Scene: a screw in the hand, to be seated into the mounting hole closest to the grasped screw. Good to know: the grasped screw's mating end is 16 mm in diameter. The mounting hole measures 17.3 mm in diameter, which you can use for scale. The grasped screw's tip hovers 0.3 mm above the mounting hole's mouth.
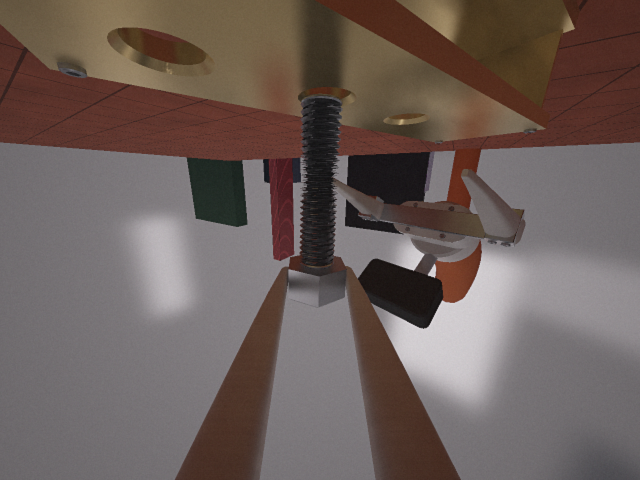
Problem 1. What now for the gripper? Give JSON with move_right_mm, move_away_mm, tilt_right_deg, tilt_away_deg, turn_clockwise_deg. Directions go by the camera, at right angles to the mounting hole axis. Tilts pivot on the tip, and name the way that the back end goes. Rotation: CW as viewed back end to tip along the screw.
{"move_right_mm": 1.8, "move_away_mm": -1.6, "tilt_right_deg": 1, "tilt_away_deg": 0, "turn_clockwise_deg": 0}
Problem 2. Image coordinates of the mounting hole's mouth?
(326, 98)
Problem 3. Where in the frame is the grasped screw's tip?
(321, 101)
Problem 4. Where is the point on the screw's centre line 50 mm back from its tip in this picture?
(317, 230)
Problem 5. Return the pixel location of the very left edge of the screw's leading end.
(302, 100)
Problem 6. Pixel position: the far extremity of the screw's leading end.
(322, 107)
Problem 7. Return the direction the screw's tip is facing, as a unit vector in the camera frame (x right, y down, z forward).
[0.03, -0.96, -0.27]
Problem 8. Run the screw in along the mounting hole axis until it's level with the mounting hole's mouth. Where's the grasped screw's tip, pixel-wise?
(321, 100)
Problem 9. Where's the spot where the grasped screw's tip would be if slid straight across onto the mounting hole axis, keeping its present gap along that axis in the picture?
(326, 99)
